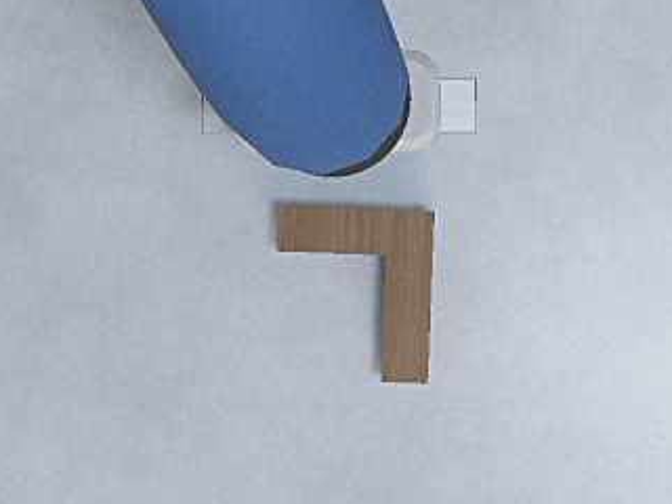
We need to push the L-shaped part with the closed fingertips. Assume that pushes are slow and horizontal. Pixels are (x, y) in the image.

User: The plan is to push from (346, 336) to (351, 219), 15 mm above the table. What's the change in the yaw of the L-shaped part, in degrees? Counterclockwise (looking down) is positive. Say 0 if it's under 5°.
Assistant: -11
